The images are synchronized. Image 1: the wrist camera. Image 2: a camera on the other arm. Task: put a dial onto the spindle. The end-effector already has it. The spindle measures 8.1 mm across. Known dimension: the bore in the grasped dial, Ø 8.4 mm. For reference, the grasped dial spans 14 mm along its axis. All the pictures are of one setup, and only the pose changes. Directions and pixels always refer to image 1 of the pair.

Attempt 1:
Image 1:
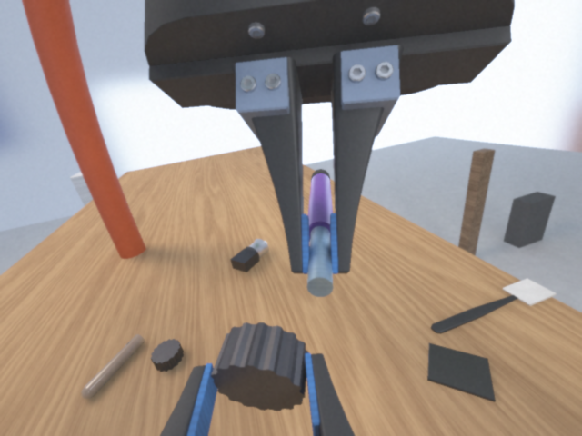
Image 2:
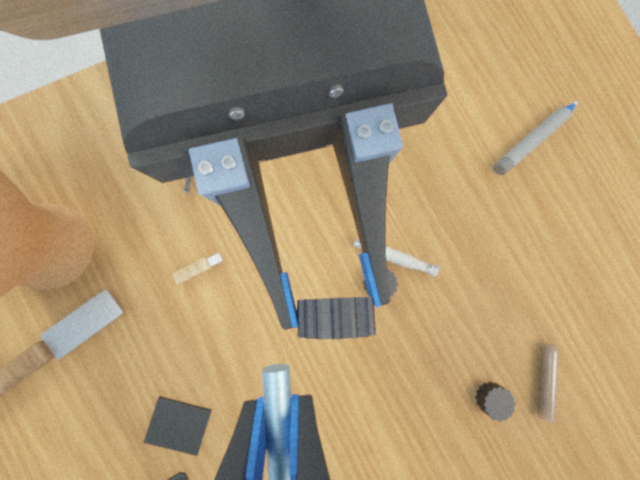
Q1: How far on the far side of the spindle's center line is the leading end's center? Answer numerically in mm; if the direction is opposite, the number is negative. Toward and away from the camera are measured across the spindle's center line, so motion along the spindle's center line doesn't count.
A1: 30.0
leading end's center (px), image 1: x=266, y=347
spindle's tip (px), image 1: x=320, y=287
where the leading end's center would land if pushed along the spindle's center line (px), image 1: x=267, y=342

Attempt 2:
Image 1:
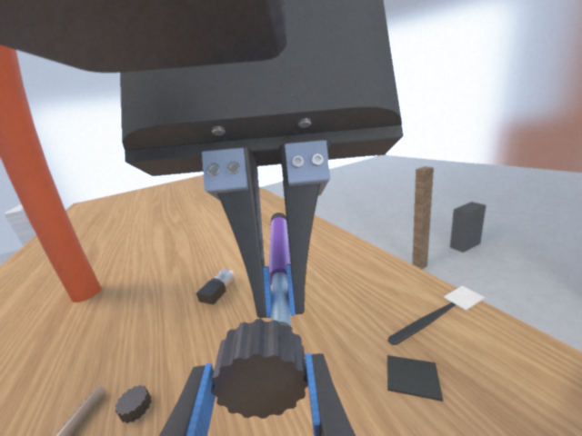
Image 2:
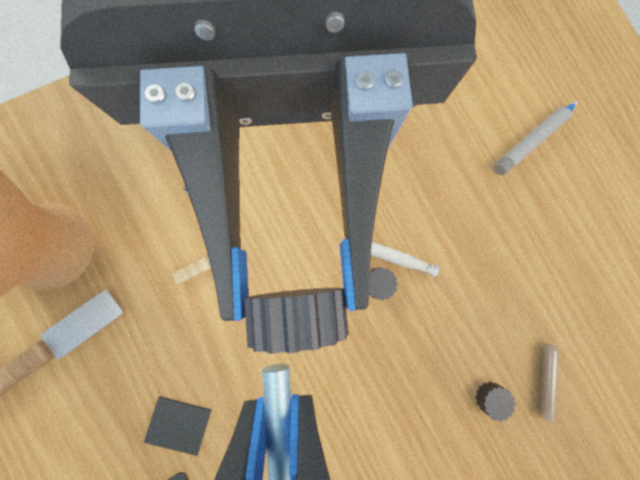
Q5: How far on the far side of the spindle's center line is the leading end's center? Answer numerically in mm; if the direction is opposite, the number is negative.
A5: 2.5
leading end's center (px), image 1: x=262, y=350
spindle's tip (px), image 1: x=281, y=329
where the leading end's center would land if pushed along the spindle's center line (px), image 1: x=263, y=334

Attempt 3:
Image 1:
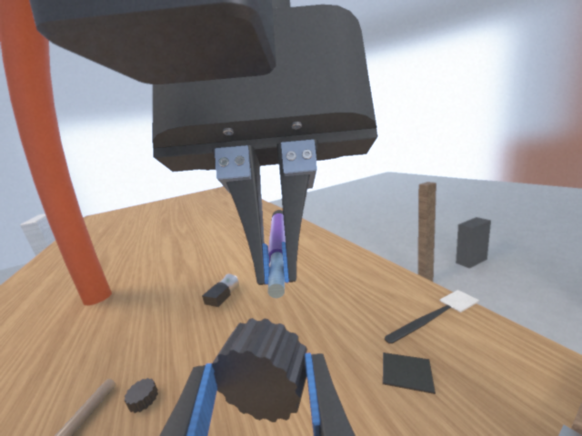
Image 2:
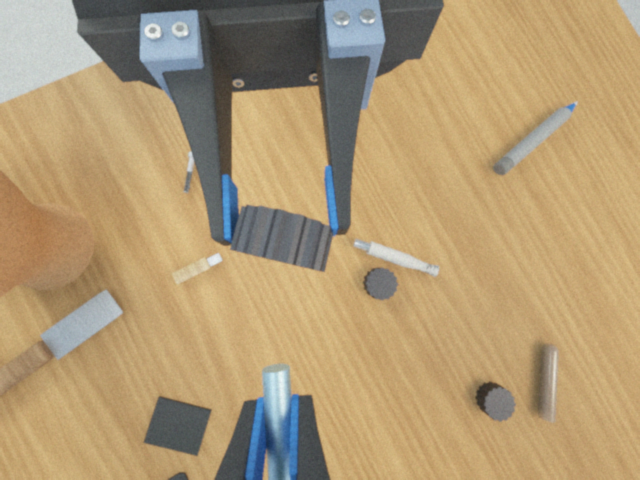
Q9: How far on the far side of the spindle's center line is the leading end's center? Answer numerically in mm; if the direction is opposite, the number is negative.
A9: 4.1
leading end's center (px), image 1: x=269, y=352
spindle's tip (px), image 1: x=276, y=291
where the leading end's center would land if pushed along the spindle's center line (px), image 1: x=272, y=298

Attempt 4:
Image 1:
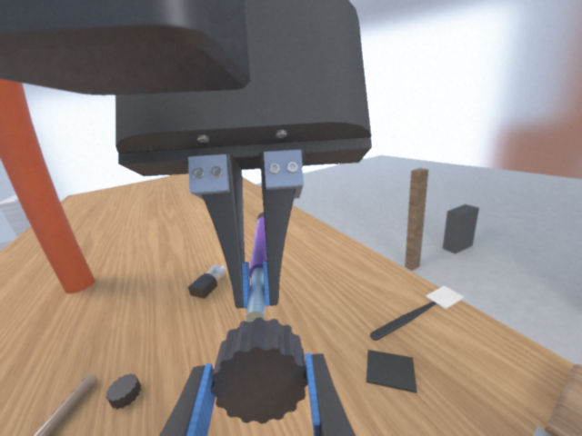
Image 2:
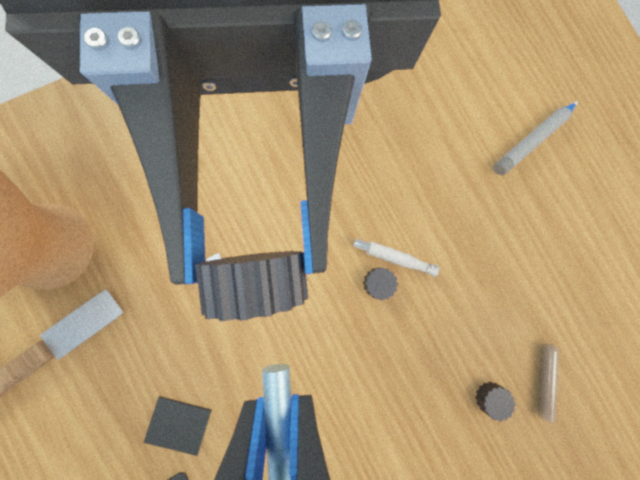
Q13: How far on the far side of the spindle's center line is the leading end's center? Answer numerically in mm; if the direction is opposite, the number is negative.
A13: -2.5
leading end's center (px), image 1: x=261, y=353
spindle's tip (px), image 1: x=255, y=318
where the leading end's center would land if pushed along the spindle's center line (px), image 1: x=264, y=314

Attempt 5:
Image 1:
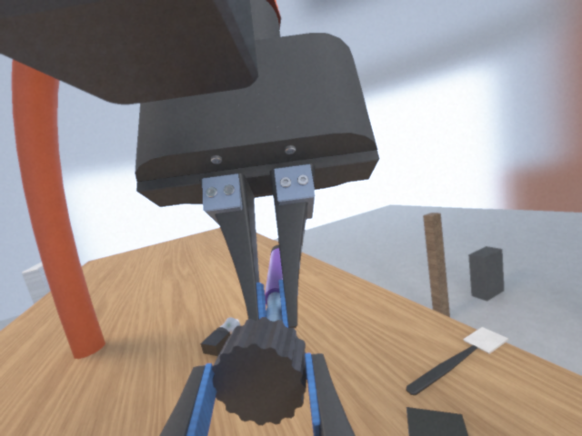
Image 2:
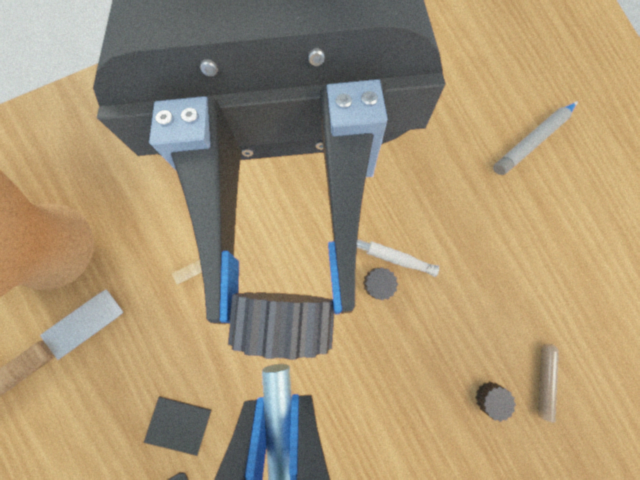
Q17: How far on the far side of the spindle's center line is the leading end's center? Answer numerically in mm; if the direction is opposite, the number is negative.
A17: 0.6
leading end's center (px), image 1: x=266, y=354
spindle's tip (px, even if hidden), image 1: x=272, y=341
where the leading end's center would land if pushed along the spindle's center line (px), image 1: x=267, y=342
